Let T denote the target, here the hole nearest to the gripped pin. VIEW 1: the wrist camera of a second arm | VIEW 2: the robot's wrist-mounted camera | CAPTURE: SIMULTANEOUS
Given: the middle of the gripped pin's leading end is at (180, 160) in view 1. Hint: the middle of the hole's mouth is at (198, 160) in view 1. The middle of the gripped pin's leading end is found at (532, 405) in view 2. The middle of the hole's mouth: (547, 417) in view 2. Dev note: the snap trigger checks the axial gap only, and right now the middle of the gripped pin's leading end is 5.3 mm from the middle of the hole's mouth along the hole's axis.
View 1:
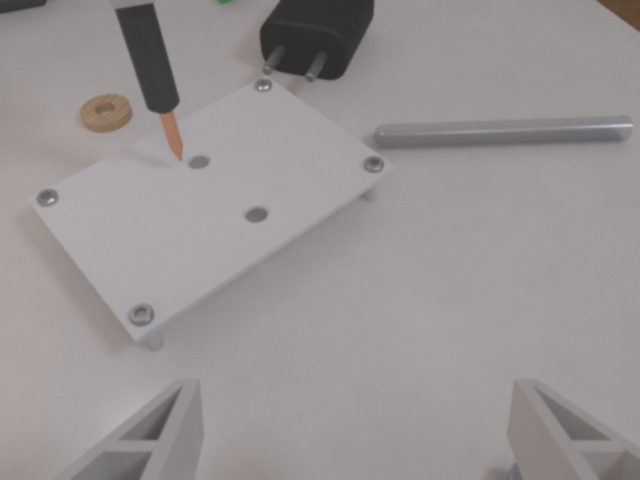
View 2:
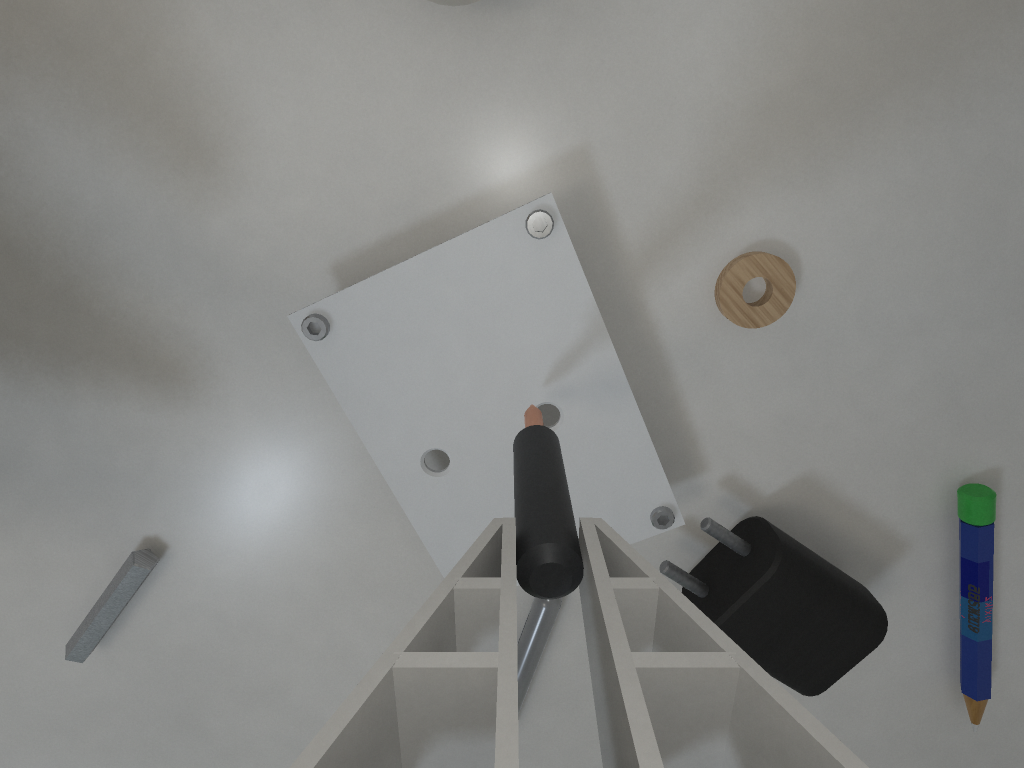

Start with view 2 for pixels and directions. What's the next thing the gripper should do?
Shift the gripped pin 0.0036 m right and 0.0063 m farther from the camera. Then guide it straight in.
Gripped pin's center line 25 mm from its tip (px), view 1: (162, 100)
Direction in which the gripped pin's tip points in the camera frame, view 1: [0.05, 0.64, 0.76]
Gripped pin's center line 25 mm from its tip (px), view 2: (536, 447)
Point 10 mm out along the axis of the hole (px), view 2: (549, 433)
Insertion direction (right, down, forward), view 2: [0.00, -0.35, 0.94]
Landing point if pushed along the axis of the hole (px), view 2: (531, 397)
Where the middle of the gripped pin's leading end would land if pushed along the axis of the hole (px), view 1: (183, 172)
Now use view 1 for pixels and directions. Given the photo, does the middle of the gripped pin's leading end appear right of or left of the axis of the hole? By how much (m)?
0.0059 m left
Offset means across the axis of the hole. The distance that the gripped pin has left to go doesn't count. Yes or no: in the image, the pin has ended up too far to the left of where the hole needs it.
Yes
